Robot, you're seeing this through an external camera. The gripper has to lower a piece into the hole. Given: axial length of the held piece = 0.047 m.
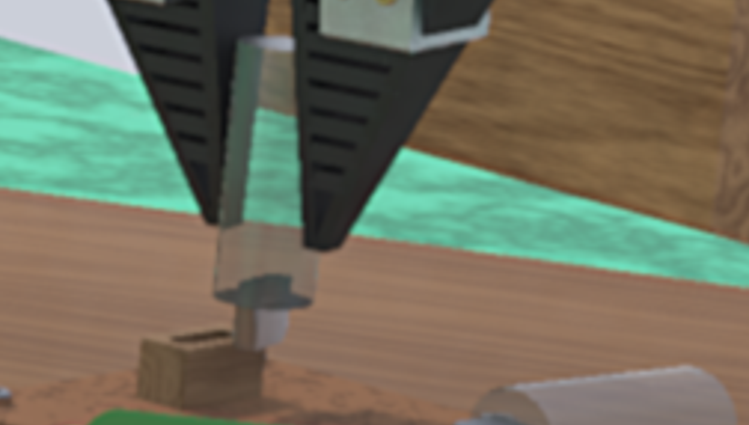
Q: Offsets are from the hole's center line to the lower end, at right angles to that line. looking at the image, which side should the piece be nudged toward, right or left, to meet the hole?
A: left
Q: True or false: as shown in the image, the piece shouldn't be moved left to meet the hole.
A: False
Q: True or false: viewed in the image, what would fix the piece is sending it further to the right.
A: False
